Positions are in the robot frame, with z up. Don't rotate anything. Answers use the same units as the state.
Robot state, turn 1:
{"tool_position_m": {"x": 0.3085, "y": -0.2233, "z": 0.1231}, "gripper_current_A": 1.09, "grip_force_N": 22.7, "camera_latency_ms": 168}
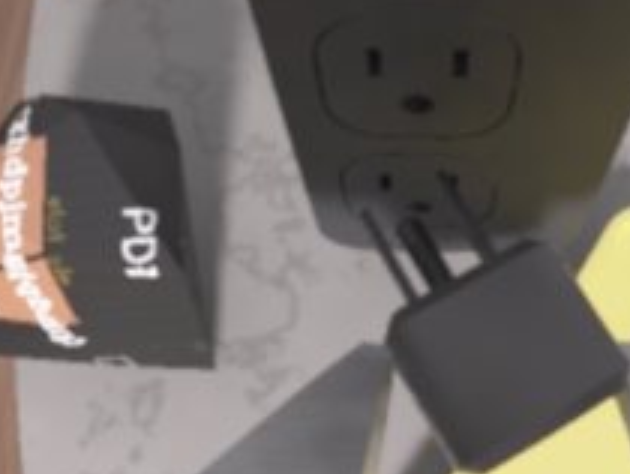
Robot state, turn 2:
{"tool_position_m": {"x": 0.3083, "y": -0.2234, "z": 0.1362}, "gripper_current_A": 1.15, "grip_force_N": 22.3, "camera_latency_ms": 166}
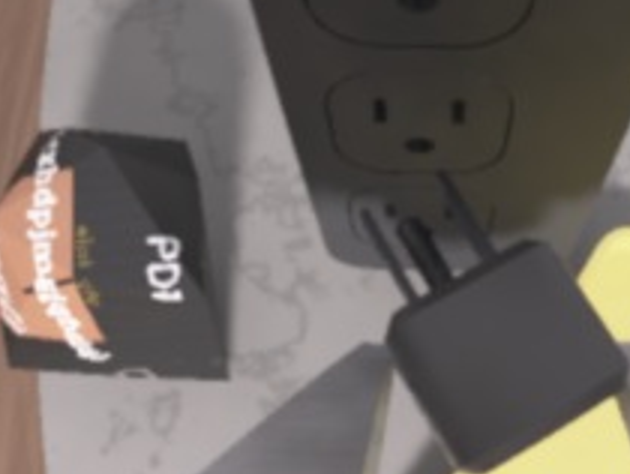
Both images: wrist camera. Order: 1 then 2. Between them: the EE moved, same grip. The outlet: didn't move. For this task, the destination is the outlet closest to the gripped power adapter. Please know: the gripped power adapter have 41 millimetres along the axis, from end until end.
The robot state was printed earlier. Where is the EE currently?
{"x": 0.3083, "y": -0.2234, "z": 0.1362}
